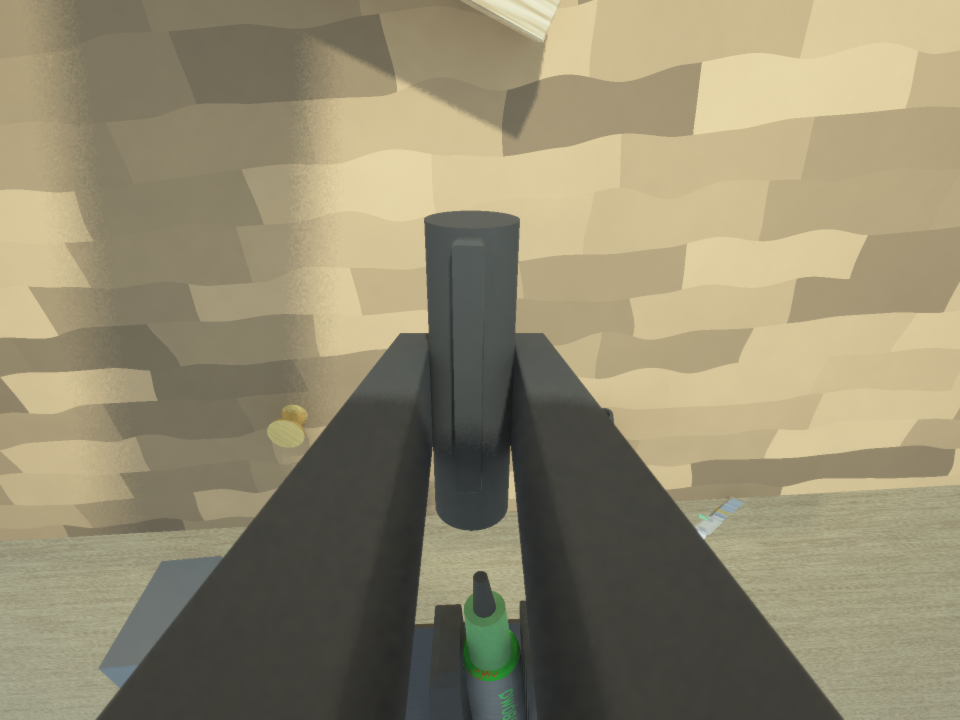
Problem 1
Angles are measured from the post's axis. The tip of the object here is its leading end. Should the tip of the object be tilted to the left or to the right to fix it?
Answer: The tip should be tilted to the right.

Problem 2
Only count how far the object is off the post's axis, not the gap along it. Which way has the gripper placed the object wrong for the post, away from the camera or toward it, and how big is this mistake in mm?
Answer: Away from the camera, 4.8 mm.
